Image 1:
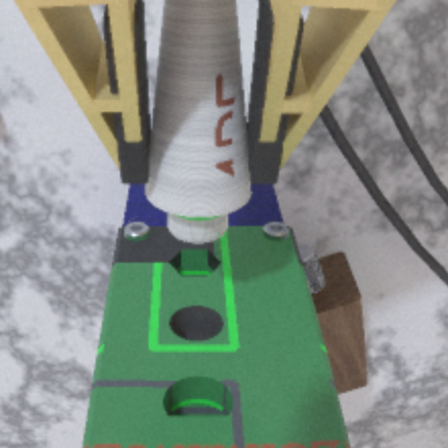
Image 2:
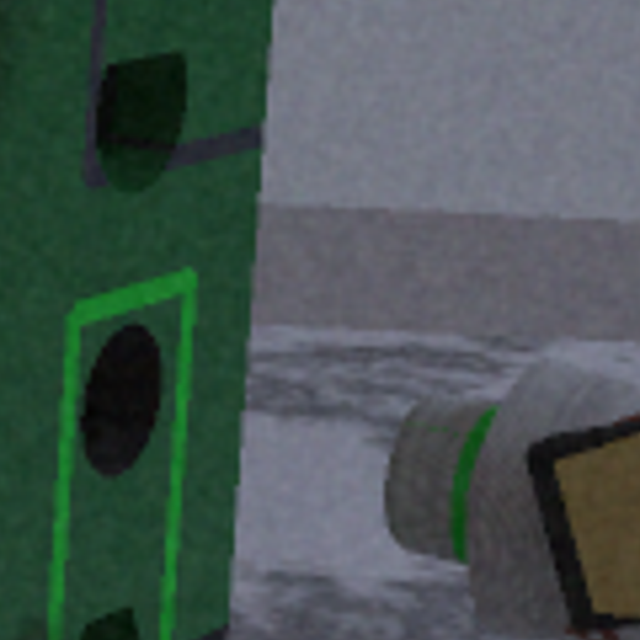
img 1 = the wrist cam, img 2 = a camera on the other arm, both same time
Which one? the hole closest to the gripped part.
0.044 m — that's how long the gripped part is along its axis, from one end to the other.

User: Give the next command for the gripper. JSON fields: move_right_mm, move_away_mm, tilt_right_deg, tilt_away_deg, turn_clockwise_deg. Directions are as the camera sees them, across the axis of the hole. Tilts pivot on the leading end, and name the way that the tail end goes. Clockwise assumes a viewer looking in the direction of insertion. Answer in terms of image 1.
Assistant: {"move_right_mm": 0.0, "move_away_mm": 0.0, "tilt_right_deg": 0, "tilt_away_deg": 0, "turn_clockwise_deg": 0}
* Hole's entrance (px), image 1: (196, 322)
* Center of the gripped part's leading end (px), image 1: (197, 227)
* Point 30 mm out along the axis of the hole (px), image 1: (198, 200)
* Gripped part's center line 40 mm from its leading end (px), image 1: (200, 17)
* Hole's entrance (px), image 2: (122, 400)
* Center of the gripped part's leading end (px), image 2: (419, 470)
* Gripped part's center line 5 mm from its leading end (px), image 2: (486, 486)
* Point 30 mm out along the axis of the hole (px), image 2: (498, 489)
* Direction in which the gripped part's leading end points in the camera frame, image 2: [-0.77, -0.13, 0.62]
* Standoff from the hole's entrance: 24.1 mm
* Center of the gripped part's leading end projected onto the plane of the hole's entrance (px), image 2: (122, 400)
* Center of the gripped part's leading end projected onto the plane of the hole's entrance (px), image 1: (196, 322)
